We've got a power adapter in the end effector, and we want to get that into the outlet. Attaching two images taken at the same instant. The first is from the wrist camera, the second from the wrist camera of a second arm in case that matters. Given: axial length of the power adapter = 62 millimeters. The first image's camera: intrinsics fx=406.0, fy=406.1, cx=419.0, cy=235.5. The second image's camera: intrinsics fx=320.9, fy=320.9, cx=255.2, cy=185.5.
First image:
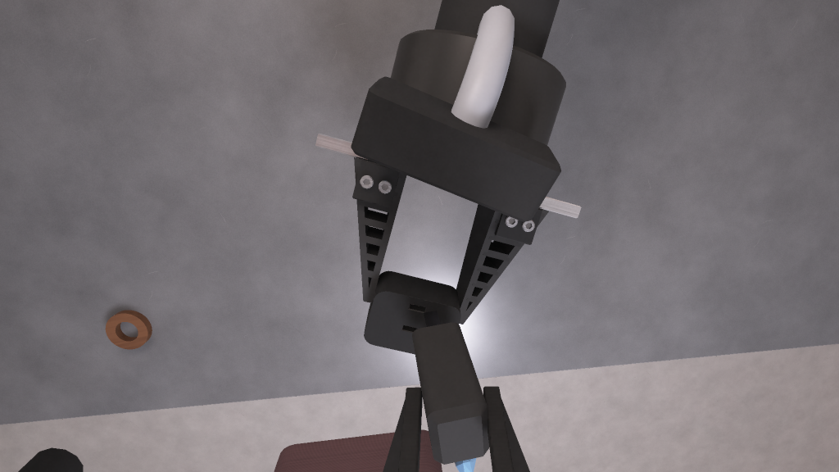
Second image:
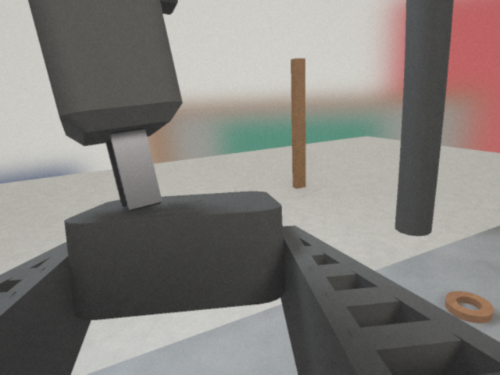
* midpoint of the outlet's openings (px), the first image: (413, 319)
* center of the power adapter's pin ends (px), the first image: (431, 322)
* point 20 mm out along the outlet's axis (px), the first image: (413, 347)
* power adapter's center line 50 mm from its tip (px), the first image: (454, 412)
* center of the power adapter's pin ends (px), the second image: (140, 205)
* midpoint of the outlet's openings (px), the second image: (182, 206)
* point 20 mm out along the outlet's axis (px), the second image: (175, 113)
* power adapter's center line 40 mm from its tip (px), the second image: (92, 10)
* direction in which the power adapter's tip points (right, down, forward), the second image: [0.20, 0.97, 0.11]
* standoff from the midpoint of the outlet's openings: 1.0 mm
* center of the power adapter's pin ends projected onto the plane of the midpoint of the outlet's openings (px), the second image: (141, 209)
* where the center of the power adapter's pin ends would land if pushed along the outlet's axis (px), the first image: (431, 321)

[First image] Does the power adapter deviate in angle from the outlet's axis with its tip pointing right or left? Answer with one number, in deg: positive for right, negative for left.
-8

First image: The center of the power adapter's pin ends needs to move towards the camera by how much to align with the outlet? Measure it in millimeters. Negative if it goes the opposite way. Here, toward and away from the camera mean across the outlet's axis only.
1.4

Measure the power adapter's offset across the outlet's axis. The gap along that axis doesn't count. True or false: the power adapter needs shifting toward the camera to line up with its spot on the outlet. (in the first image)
True

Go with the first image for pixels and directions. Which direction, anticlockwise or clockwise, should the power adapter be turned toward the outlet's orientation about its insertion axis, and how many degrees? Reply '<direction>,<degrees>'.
clockwise,23

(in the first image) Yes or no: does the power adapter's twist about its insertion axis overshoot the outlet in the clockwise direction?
No

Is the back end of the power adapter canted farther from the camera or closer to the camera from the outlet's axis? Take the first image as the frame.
farther

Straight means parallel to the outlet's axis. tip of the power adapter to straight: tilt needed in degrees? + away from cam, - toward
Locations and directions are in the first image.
+3°
